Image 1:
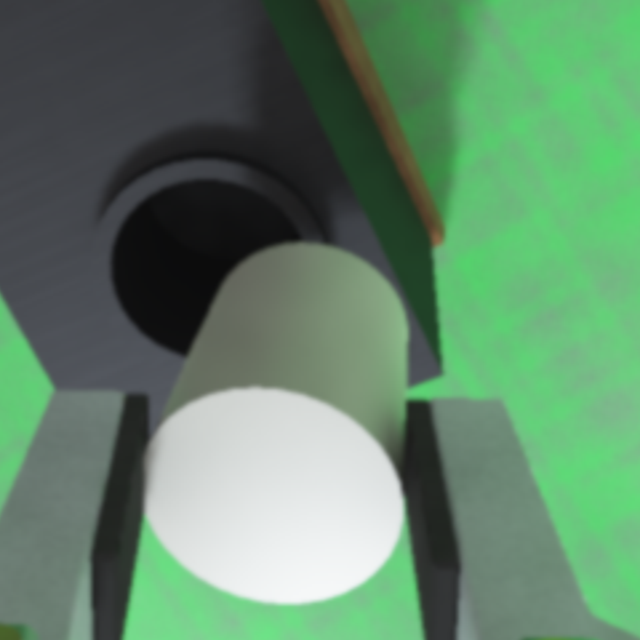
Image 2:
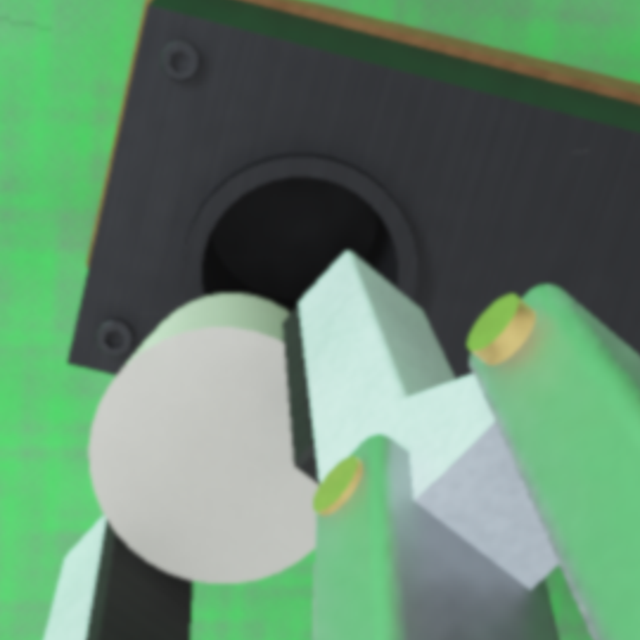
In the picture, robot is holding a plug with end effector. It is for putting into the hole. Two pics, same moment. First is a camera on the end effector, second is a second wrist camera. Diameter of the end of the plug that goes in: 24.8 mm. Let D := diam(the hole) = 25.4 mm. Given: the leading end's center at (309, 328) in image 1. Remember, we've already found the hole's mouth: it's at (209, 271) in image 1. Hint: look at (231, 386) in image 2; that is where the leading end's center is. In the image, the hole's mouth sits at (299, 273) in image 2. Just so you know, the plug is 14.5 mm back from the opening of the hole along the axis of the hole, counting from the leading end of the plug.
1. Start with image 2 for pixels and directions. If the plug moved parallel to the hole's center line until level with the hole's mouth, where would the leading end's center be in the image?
(233, 348)

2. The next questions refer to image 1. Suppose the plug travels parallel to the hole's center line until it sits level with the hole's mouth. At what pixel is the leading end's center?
(314, 275)

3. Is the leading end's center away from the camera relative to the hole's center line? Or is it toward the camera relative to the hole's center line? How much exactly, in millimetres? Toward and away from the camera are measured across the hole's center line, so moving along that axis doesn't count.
toward, 1.8 mm

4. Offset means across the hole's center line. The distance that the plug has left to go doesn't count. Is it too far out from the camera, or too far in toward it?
Too far in toward the camera, 1.8 mm.

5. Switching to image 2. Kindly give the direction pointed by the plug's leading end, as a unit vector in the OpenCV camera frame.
[0.03, -0.20, 0.98]

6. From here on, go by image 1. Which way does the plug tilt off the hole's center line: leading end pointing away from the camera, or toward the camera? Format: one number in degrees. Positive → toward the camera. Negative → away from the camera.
6

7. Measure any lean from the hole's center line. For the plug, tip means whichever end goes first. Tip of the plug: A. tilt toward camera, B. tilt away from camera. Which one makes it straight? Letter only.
B

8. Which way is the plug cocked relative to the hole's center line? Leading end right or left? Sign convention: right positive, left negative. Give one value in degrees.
4

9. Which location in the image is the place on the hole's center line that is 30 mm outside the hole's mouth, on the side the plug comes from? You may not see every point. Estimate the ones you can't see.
(182, 388)

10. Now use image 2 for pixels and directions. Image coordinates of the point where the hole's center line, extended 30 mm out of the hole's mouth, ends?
(308, 348)

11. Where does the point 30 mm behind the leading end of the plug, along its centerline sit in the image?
(222, 453)

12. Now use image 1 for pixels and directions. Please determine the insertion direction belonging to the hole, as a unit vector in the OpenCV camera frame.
[0.10, -0.36, 0.93]
